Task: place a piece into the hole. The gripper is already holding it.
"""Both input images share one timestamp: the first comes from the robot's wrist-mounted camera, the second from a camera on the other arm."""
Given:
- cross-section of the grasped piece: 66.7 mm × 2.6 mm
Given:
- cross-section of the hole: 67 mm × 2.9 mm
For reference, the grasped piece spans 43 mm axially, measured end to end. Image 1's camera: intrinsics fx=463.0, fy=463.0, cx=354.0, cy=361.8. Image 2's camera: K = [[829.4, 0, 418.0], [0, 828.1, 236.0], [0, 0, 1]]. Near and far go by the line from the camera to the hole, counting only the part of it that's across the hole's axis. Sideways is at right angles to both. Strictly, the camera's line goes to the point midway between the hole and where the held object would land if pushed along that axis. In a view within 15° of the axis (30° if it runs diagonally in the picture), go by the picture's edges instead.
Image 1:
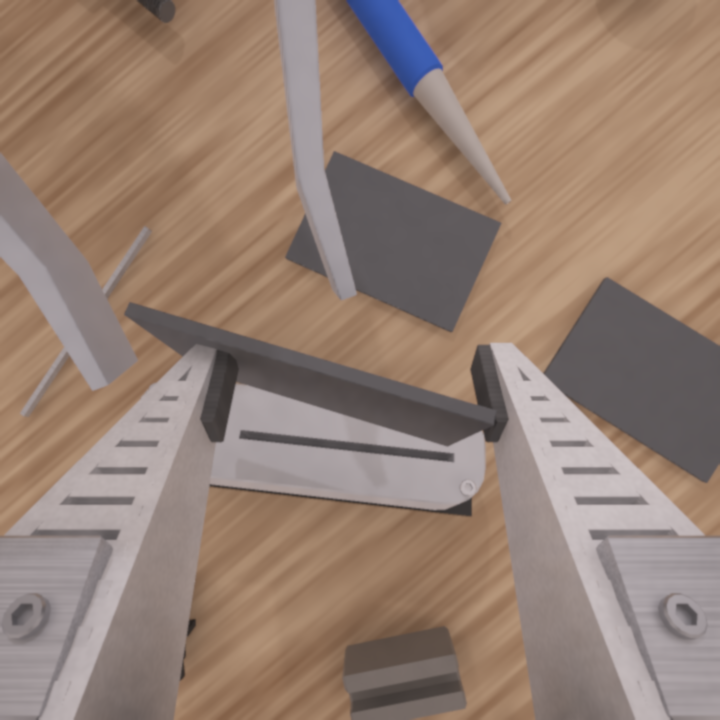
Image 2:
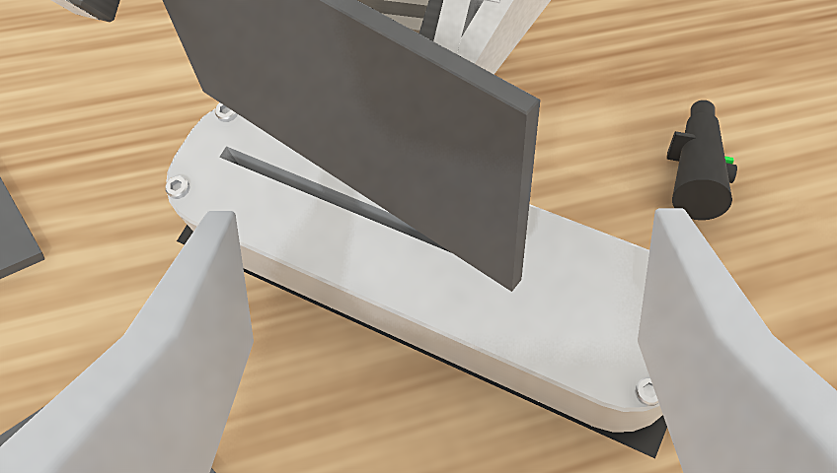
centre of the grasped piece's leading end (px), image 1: (324, 404)
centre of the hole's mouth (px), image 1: (346, 445)
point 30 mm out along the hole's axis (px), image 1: (344, 421)
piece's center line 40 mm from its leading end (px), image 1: (305, 365)
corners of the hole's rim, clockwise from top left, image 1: (240, 429), (454, 453), (454, 462), (238, 438)
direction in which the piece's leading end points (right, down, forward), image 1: [0.02, 0.26, 0.97]
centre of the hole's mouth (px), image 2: (362, 208)
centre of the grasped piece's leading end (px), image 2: (349, 178)
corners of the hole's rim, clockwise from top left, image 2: (226, 146), (521, 266), (514, 279), (219, 157)
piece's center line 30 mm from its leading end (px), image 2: (319, 55)
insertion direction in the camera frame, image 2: [0.12, 0.39, 0.91]
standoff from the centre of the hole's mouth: 26.4 mm
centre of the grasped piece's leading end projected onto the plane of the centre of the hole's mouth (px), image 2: (376, 240)
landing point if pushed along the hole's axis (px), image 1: (329, 428)

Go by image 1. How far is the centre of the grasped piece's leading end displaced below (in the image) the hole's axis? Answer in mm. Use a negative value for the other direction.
-5.6

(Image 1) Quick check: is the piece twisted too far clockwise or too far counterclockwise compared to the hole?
clockwise

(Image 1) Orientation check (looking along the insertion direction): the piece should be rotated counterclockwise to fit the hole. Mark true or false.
True

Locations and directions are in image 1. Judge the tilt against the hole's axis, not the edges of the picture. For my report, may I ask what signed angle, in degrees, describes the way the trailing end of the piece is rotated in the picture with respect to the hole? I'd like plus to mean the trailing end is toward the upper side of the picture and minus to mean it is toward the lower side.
-7°

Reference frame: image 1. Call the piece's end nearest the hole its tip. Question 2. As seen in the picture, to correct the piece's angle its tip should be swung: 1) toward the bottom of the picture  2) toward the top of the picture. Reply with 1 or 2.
1

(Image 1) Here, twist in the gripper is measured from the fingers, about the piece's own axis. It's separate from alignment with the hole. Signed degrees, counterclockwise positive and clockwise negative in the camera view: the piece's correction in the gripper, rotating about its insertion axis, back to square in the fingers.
17°

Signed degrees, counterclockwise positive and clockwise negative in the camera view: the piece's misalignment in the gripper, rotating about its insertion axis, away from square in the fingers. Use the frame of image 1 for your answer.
-17°

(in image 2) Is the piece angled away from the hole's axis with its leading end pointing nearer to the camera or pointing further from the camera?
nearer
